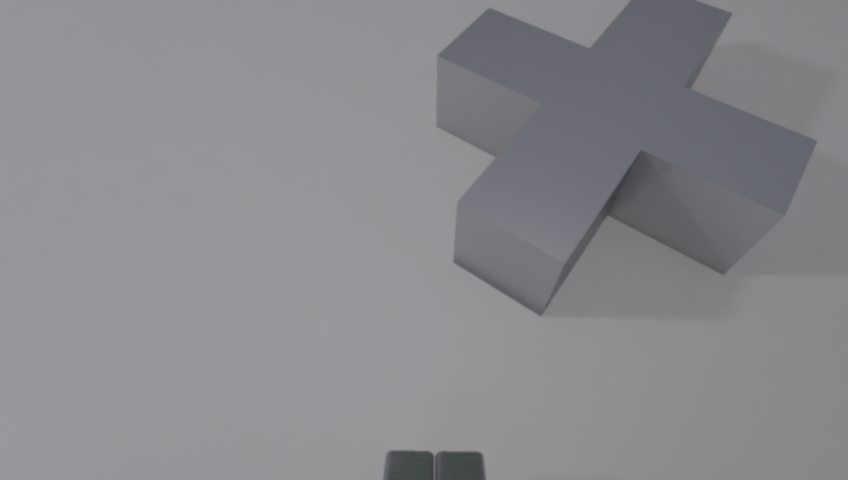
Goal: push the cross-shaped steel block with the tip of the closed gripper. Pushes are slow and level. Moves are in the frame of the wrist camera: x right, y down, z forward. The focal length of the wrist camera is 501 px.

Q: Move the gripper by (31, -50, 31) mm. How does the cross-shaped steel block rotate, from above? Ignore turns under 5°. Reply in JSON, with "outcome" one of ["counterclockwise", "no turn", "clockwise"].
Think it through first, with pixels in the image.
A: The push goes from (434, 472) to (546, 233).
In the image, it goes mostly up.
The center of mass is at (598, 132).
The push's line passes through the center of mass.
Pushing up, through the center of mass, slides it with almost no turn.
Answer: {"outcome": "no turn"}
